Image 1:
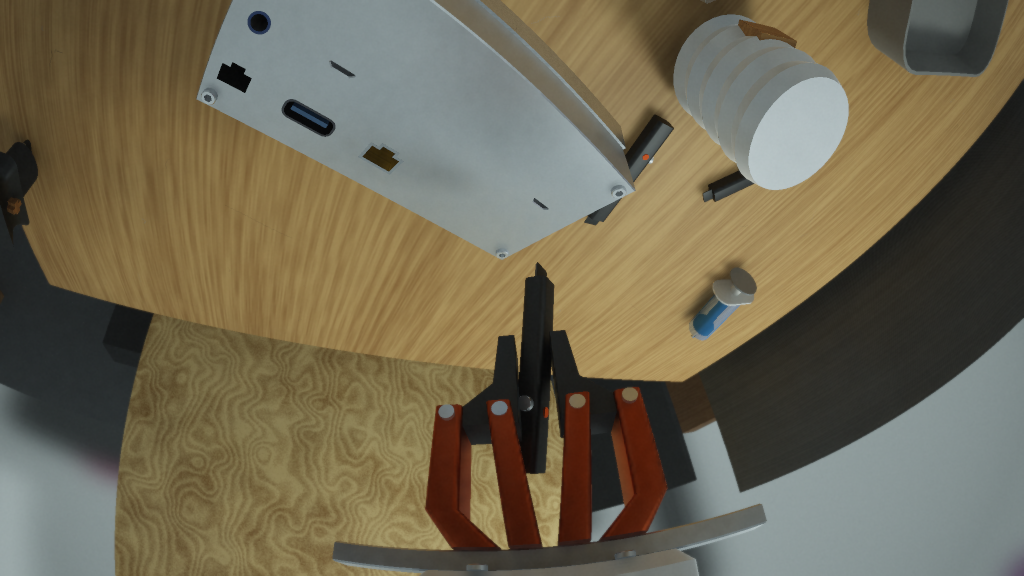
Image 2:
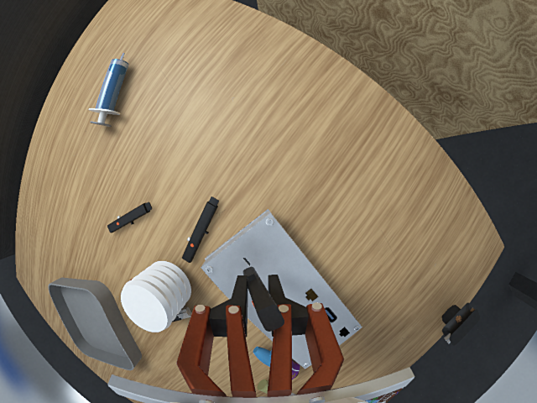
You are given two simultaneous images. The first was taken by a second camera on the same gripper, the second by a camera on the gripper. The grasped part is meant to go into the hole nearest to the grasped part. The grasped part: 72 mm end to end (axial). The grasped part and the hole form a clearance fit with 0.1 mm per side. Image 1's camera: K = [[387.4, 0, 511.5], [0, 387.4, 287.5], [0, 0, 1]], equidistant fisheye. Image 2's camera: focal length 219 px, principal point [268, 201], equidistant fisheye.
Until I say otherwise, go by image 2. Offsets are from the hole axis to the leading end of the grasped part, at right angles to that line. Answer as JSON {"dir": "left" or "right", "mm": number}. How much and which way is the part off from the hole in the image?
{"dir": "right", "mm": 1.9}
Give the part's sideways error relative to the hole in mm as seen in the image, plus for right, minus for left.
+1.9 mm
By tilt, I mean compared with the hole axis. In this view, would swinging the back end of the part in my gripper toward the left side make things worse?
No
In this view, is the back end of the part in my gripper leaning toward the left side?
No
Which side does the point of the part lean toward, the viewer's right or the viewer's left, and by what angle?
The viewer's left, 6°
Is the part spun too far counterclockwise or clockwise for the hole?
Clockwise
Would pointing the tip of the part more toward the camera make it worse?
No
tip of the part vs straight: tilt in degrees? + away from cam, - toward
+4°
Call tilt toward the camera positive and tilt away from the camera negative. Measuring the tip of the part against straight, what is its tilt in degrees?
-4°
